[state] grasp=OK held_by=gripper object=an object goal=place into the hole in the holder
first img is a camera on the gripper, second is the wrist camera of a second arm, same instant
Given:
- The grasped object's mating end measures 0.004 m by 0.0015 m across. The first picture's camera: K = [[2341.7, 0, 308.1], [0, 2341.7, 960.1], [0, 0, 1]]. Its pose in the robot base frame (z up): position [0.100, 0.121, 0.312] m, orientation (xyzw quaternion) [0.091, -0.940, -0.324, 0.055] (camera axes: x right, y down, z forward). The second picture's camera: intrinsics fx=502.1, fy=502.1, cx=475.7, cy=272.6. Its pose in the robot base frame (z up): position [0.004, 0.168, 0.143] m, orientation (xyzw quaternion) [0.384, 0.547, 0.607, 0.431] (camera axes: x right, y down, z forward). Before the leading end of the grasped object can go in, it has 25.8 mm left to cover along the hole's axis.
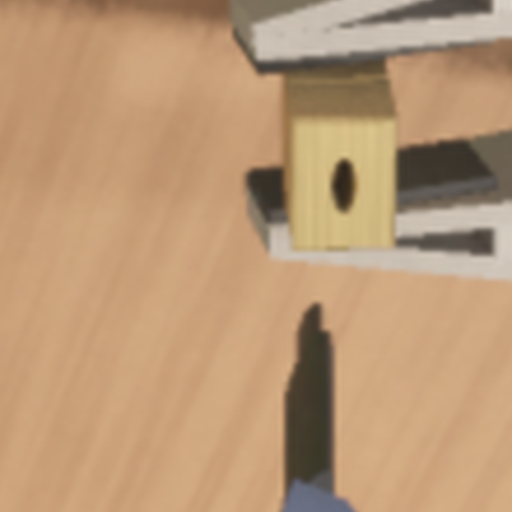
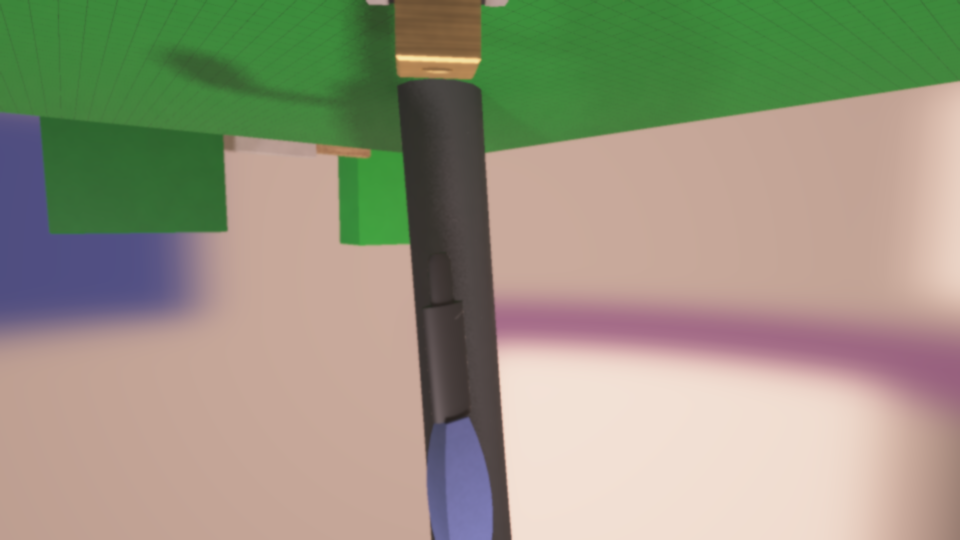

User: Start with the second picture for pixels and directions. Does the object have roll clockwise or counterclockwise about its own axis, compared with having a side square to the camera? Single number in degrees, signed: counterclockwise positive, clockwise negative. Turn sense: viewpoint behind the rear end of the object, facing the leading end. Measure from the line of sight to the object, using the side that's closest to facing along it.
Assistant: -26
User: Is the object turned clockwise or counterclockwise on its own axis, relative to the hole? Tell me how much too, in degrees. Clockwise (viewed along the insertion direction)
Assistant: Clockwise, 23 degrees
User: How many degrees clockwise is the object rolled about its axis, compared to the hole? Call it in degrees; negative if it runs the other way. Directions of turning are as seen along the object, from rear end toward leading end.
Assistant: 23
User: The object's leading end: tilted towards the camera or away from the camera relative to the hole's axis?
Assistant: Towards
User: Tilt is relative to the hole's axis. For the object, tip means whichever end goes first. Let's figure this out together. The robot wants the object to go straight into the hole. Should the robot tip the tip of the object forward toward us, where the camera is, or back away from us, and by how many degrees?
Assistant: Back away from us, 3 degrees.
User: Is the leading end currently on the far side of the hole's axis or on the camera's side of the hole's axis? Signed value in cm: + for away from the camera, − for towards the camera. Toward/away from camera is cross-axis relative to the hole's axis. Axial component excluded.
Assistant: 0.40
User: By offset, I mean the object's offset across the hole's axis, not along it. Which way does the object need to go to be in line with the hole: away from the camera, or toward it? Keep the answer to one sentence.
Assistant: It needs to go toward the camera.
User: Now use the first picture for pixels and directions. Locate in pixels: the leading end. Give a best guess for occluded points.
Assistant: (308, 317)
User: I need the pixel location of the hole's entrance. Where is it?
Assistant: (343, 186)
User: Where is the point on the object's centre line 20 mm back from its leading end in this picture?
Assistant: (308, 461)
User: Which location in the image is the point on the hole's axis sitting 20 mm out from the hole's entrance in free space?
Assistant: (358, 283)
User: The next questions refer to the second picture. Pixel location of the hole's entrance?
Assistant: (437, 70)
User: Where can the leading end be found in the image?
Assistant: (438, 253)
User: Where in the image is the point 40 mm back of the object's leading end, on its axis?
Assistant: (458, 492)
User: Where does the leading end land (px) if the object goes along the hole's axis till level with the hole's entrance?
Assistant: (436, 78)
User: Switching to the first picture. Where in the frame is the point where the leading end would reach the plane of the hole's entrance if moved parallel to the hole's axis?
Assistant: (294, 188)
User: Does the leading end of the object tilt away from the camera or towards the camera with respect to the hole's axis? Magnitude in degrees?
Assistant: Towards, 4 degrees
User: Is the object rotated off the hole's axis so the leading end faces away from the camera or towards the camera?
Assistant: Towards
